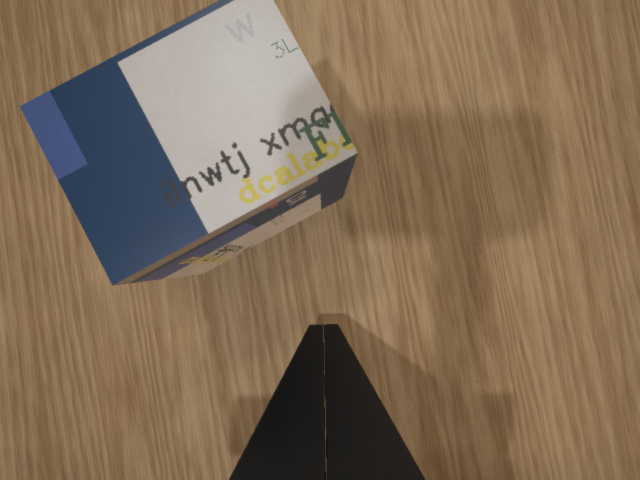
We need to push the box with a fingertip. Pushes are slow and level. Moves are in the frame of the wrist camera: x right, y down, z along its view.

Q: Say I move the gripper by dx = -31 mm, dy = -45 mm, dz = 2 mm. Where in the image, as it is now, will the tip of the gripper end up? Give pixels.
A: (238, 208)

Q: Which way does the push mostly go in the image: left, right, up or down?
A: up

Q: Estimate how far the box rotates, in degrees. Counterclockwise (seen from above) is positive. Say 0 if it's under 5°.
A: -18
